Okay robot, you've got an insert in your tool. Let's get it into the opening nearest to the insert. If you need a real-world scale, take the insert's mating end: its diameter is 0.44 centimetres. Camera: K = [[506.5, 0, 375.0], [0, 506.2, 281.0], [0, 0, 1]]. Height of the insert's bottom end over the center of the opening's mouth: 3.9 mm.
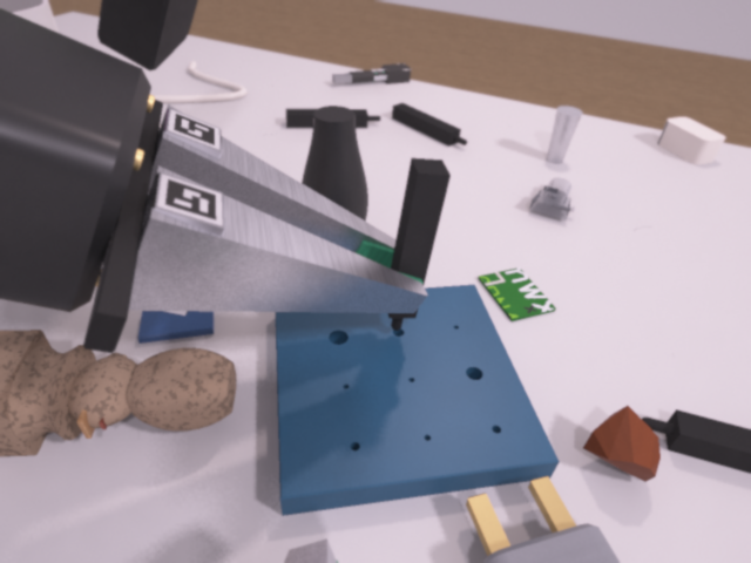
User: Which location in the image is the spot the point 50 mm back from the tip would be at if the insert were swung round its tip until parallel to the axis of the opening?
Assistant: [407, 224]

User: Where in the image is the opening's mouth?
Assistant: [398, 332]

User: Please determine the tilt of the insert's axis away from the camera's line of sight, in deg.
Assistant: 47.9 degrees

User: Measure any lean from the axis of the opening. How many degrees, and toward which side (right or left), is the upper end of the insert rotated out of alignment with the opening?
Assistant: 4.2° to the right

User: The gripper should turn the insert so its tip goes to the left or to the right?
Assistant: So the tip goes to the right.

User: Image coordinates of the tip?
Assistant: [395, 327]

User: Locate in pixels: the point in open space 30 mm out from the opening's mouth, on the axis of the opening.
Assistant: [405, 276]

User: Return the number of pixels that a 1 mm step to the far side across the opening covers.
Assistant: 1.8

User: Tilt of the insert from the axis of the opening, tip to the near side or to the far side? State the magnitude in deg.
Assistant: near side, 3.4 degrees

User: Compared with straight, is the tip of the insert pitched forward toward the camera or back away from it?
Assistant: The tip is pitched forward toward the camera.

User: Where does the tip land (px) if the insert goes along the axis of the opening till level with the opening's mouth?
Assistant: [395, 334]

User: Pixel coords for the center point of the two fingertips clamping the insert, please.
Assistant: [411, 277]

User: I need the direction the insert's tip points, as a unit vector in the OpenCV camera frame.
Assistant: [-0.13, 0.78, 0.61]
